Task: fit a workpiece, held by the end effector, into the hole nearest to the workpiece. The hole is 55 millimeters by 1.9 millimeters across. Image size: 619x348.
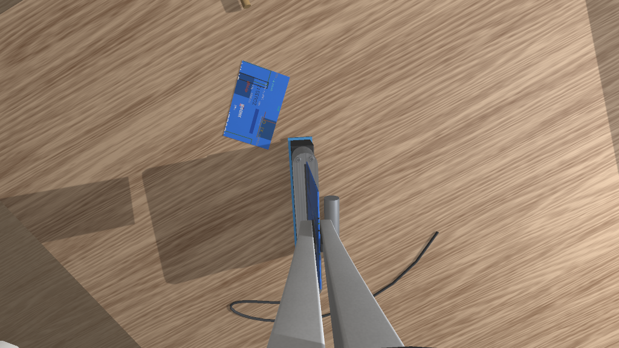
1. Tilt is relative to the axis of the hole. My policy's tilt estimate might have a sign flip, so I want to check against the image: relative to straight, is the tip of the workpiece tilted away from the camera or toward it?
The tip is tilted away from the camera.
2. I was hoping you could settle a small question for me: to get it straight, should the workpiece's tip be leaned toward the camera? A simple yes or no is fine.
Yes
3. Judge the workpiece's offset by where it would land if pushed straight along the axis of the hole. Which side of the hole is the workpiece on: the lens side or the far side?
the lens side
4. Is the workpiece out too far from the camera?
No
